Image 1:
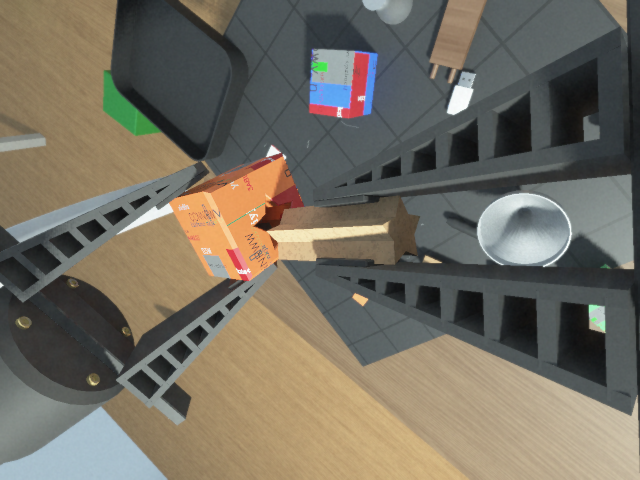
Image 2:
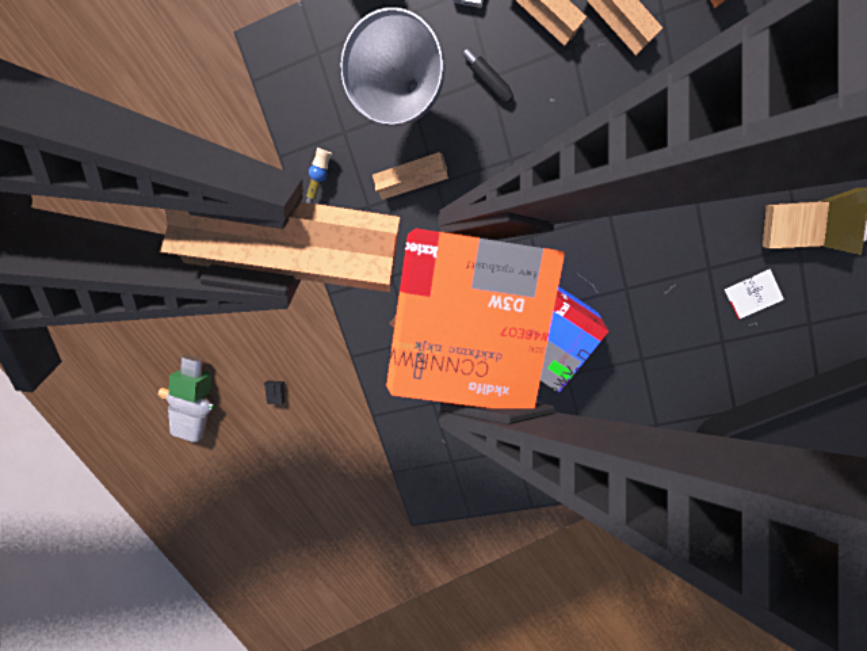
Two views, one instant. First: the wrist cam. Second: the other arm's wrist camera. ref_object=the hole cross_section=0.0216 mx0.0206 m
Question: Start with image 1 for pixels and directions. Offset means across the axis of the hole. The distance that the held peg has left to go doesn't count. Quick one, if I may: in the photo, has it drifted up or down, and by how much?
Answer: Down, 6 mm

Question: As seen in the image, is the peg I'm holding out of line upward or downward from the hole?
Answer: downward

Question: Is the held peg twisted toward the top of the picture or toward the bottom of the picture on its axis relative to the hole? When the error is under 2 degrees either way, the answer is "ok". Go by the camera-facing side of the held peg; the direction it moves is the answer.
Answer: Up

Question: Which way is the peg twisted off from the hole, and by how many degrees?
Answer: Clockwise, 20°

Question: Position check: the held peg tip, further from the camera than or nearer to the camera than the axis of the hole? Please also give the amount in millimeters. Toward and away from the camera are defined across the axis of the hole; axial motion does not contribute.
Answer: 3 mm further

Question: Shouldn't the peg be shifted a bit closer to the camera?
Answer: Yes
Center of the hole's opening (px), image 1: (277, 220)
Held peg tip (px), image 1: (287, 235)
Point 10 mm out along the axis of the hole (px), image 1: (293, 219)
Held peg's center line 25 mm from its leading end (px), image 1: (331, 233)
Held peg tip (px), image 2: (394, 256)
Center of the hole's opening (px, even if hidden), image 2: (401, 282)
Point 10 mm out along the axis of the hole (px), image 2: (364, 277)
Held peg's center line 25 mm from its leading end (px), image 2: (298, 242)
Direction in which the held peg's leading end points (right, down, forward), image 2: [0.99, 0.14, 0.08]
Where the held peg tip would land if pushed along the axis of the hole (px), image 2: (405, 257)
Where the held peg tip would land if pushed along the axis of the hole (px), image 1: (283, 235)
